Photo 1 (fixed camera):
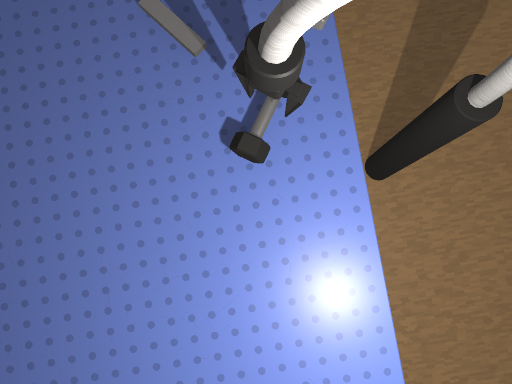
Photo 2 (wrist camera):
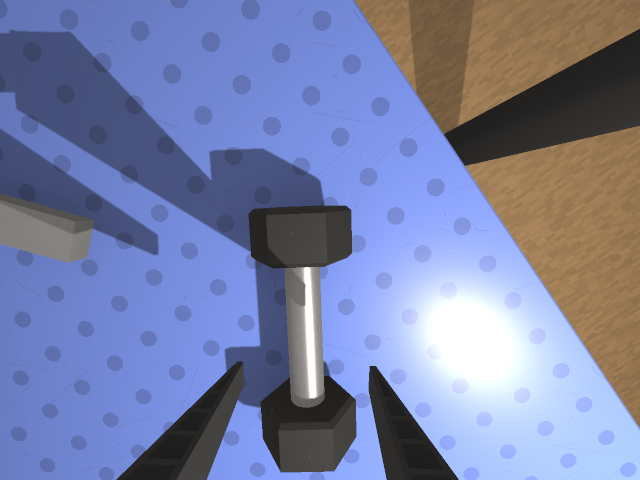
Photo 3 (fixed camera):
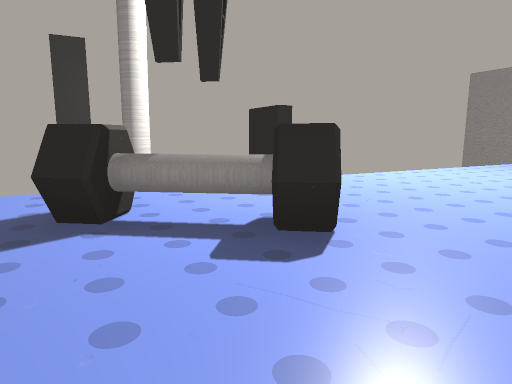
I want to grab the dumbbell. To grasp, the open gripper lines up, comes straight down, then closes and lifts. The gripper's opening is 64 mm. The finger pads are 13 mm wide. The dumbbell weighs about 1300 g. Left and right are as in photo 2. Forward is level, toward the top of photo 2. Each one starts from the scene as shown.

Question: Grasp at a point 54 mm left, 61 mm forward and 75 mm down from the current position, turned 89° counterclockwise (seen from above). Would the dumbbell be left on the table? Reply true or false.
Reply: true

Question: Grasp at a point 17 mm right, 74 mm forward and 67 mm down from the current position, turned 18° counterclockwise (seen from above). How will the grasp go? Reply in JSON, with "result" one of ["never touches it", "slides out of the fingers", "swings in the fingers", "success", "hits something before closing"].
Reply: {"result": "hits something before closing"}
